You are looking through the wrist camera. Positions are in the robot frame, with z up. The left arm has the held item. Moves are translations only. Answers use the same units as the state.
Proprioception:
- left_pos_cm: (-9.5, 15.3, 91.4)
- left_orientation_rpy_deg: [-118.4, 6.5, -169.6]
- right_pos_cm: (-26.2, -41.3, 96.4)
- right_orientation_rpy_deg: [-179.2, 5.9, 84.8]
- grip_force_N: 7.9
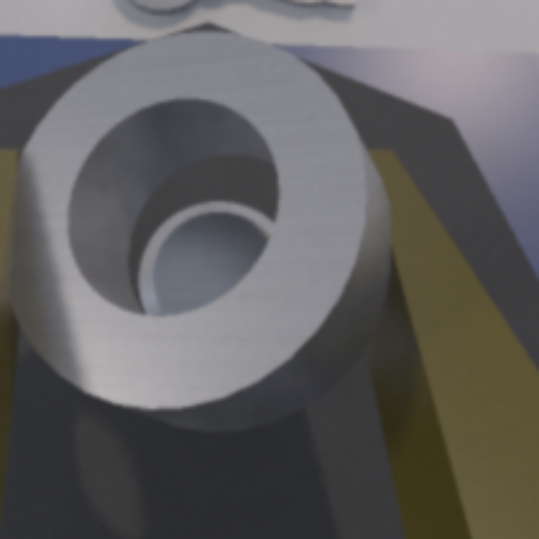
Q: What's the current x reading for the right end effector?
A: -26.2
